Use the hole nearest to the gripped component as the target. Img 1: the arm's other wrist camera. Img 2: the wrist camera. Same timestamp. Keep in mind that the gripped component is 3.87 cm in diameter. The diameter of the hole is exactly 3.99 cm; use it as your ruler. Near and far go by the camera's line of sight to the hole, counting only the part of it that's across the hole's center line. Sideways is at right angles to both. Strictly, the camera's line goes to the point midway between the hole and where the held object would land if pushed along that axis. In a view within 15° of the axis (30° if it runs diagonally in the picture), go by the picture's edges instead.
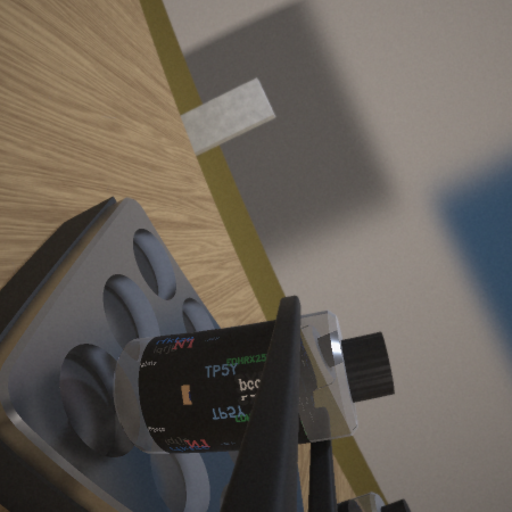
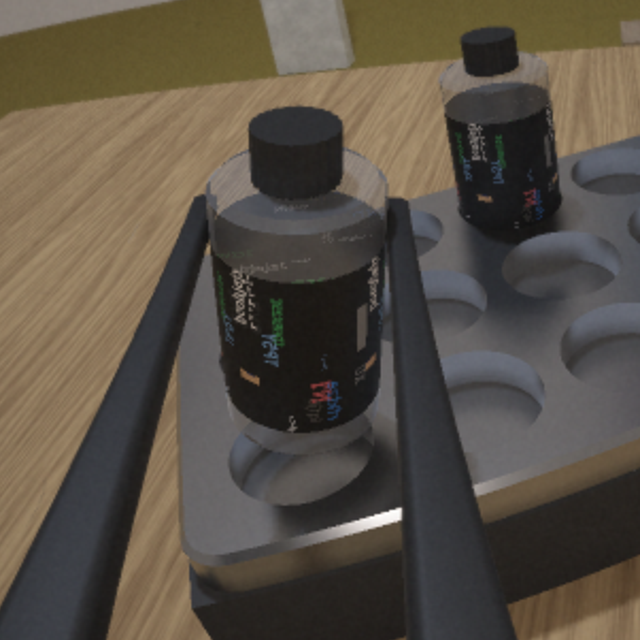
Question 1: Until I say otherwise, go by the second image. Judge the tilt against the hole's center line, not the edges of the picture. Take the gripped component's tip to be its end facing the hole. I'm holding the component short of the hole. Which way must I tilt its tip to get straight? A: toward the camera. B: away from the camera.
A
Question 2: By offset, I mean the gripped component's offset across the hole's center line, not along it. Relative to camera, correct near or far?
Near
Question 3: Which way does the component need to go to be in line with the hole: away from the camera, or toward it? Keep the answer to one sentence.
It needs to go toward the camera.
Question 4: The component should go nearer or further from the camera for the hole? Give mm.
Nearer, 1.5 mm.
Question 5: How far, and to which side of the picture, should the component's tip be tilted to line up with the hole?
11.1° to the right
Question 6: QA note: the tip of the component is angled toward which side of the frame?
Left
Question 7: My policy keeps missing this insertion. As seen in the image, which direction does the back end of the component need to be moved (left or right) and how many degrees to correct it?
Left, 11.1 degrees
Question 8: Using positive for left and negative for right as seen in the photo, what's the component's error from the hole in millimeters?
-4.5 mm
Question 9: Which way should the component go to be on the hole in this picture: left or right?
left
